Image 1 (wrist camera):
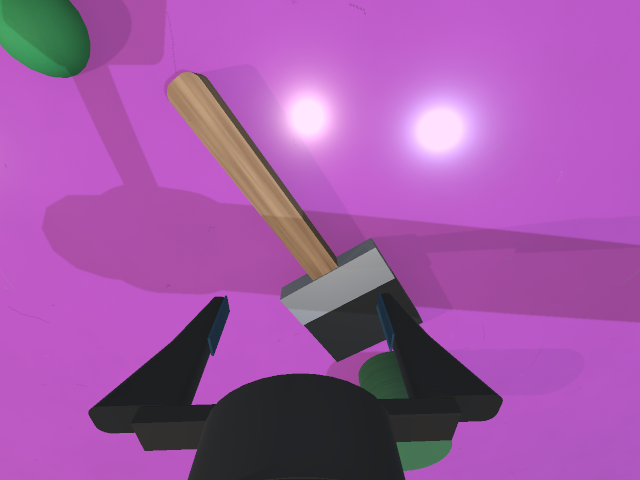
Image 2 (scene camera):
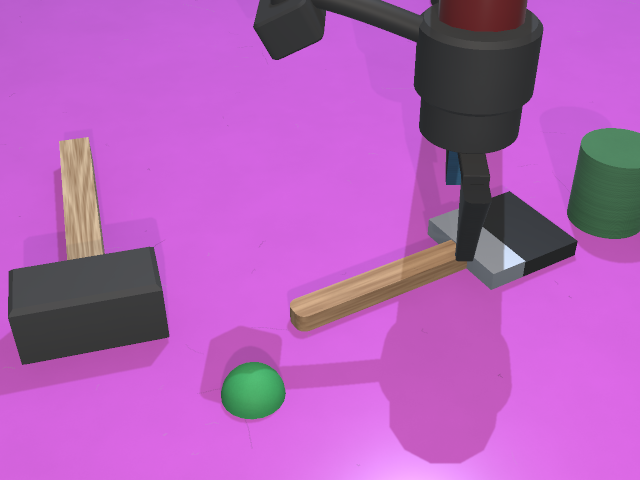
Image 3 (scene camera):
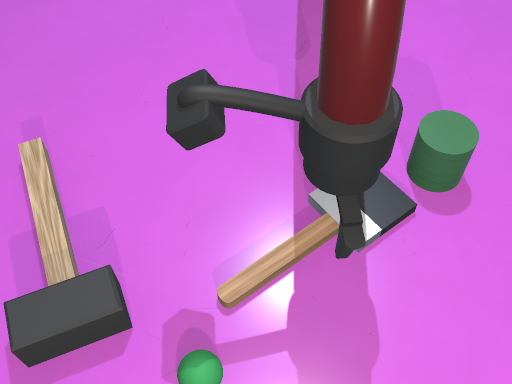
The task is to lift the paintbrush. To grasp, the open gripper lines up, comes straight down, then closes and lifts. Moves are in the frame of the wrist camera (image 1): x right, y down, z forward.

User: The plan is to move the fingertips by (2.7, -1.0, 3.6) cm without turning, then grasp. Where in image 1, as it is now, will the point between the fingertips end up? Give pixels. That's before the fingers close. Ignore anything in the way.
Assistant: (350, 273)

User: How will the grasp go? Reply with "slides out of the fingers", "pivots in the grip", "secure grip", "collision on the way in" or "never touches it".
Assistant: secure grip
